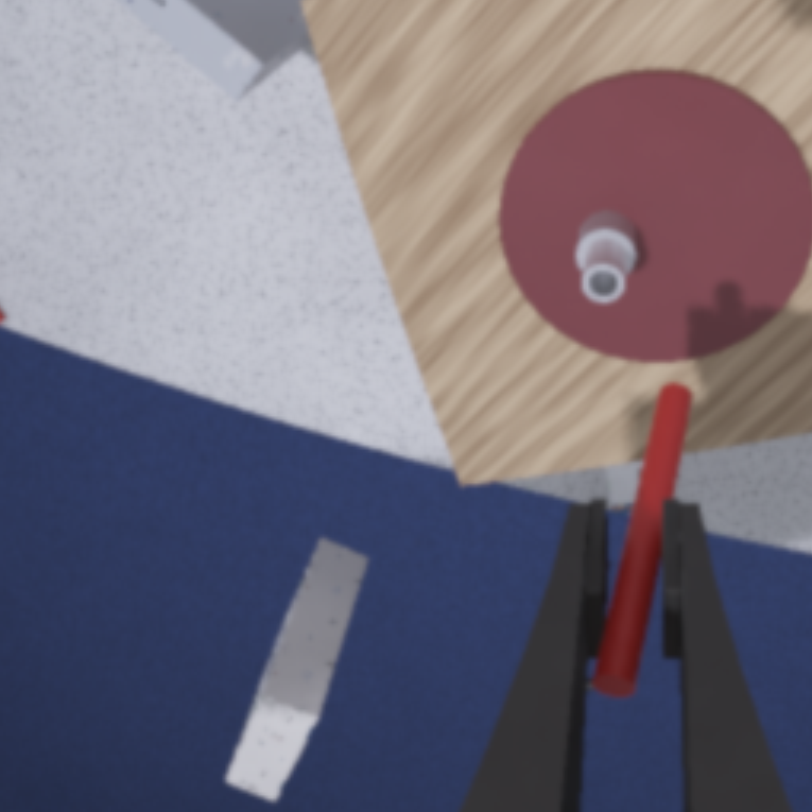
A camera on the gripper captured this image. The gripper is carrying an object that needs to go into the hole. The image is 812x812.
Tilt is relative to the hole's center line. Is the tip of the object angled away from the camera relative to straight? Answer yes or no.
no

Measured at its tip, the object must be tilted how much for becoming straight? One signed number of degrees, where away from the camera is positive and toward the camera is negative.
+10°

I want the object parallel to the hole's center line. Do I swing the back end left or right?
right
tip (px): (675, 395)
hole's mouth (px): (603, 283)
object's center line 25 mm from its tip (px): (653, 501)
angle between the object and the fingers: 13°
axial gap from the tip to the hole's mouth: 40.8 mm
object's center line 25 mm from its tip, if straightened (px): (678, 484)
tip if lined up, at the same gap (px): (593, 390)
